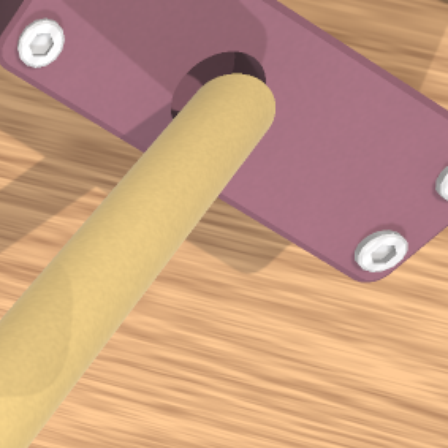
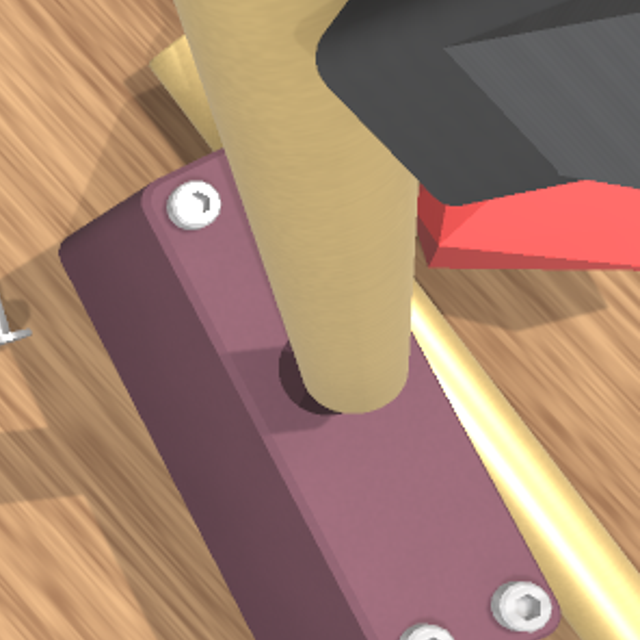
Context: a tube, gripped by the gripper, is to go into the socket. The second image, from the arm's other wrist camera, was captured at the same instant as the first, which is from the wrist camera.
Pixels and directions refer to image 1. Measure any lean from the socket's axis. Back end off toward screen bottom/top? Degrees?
Toward screen bottom, 14.4°
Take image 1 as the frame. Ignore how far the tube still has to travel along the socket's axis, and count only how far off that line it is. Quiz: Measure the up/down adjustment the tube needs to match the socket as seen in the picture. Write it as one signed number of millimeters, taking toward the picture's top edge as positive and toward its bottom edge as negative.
+0.7 mm
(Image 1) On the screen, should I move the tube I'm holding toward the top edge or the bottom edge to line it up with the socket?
top
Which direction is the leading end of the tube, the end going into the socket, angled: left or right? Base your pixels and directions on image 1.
right
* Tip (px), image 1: x=230, y=112
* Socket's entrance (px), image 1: x=217, y=96
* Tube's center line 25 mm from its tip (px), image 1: x=159, y=200
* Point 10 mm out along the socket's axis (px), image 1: x=236, y=115
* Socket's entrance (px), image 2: x=326, y=369
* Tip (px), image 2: x=354, y=370
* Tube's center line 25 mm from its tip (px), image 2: x=347, y=325
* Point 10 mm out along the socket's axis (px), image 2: x=373, y=360
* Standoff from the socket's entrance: 6.2 mm
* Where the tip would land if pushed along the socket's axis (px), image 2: x=325, y=375
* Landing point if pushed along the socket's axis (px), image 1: x=218, y=101
